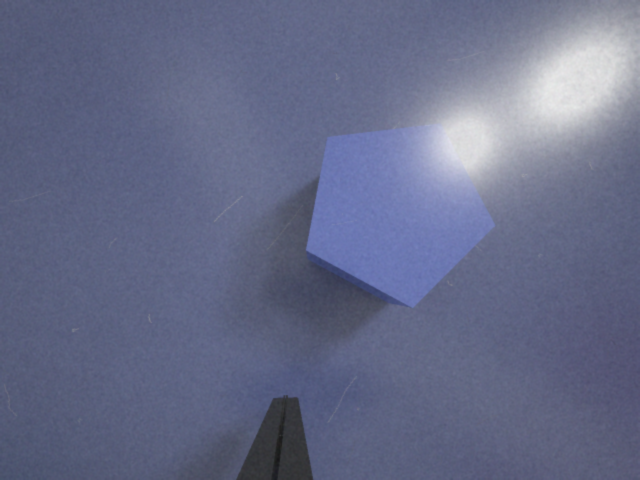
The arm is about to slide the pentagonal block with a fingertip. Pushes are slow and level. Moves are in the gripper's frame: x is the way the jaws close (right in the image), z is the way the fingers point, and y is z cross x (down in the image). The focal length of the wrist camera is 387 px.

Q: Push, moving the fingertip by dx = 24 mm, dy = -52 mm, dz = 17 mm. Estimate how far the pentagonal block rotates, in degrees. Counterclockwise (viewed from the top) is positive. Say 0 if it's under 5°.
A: -7

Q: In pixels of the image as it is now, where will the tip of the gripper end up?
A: (350, 249)

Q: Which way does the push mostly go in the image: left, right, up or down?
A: up

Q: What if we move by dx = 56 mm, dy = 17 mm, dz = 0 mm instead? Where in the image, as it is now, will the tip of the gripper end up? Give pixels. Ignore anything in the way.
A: (443, 445)

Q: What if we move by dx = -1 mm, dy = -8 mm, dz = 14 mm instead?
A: (284, 365)

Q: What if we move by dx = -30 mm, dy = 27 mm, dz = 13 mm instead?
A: (214, 453)

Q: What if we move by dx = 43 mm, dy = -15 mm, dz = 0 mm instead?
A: (411, 364)

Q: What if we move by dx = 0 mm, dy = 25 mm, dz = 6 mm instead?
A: (289, 459)
